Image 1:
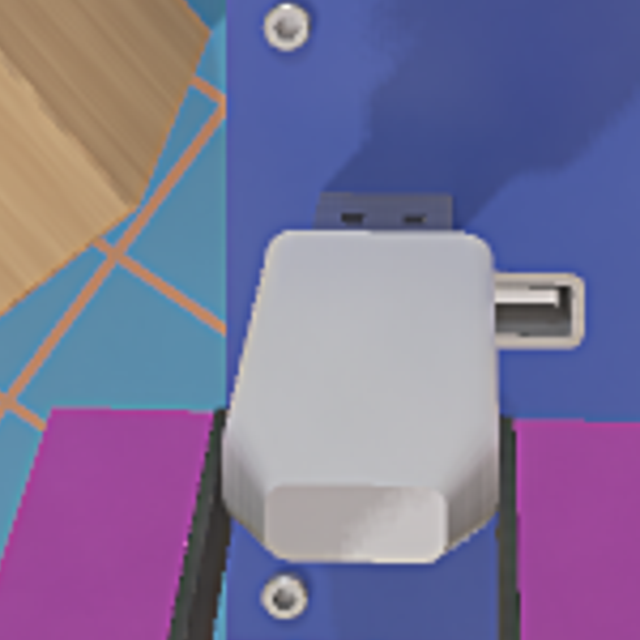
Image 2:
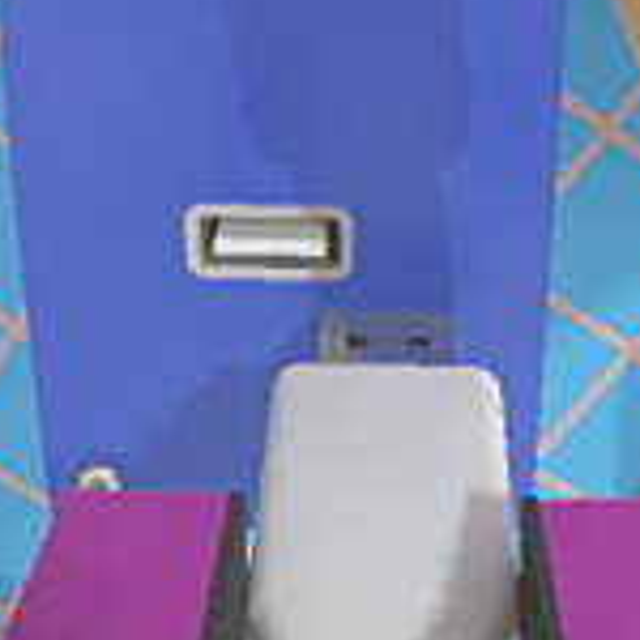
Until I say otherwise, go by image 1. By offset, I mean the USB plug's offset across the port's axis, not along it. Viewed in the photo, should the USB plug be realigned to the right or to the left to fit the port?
Right
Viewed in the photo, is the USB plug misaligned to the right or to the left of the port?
Left
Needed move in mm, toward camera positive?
-8.3 mm
